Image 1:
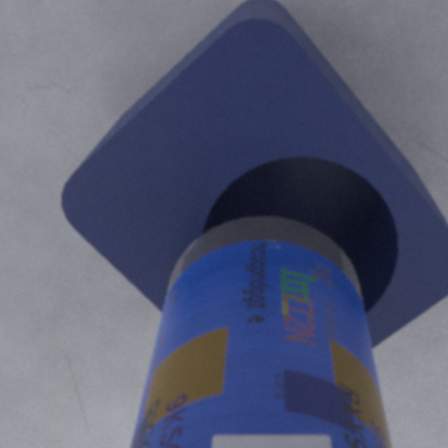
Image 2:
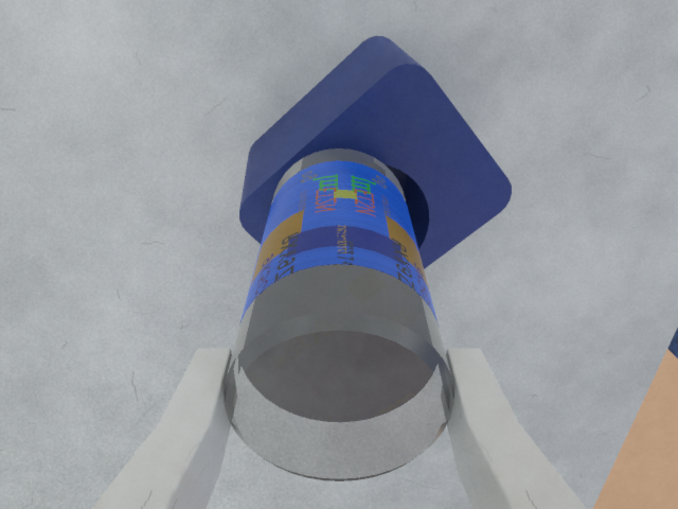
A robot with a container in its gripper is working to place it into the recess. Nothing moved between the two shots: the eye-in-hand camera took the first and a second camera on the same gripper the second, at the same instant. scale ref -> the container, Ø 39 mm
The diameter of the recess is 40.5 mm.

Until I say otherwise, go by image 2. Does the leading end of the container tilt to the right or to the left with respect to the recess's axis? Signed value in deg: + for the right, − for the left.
5
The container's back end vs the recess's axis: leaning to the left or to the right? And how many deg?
5 deg left
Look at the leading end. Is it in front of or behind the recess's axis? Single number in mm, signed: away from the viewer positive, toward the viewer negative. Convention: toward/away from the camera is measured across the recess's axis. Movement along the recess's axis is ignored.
-9.0
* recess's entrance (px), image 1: (299, 253)
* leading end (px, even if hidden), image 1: (264, 297)
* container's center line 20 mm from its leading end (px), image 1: (263, 356)
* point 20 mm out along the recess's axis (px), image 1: (303, 297)
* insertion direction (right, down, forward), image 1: [0.00, -0.43, 0.90]
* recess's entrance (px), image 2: (365, 224)
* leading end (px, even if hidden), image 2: (339, 209)
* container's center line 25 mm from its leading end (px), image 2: (339, 252)
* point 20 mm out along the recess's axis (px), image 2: (374, 257)
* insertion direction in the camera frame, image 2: [-0.09, -0.50, 0.86]
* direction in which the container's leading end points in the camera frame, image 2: [0.00, -0.50, 0.86]
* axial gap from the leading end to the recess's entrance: 3.6 mm
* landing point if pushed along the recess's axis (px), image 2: (337, 204)
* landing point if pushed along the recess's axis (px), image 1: (264, 289)
